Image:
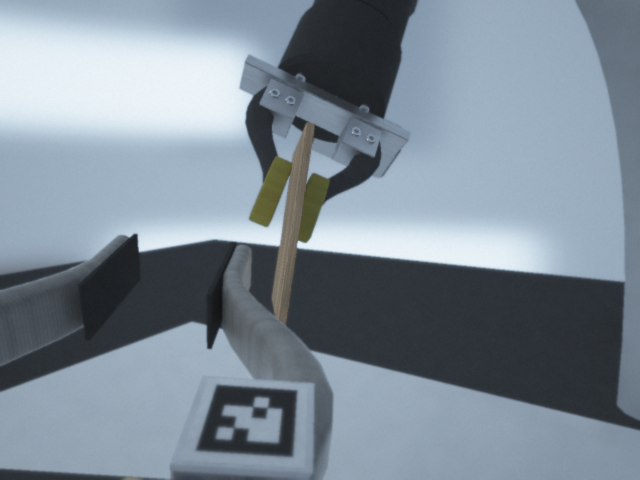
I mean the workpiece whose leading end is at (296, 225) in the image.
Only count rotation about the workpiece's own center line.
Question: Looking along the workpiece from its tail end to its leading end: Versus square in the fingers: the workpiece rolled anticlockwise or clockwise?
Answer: Clockwise
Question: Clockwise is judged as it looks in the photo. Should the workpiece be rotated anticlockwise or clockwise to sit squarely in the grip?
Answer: Clockwise
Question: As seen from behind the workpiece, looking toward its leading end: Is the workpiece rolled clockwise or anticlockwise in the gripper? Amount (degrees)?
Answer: Clockwise, 14°
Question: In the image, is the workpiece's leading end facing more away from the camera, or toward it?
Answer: Toward
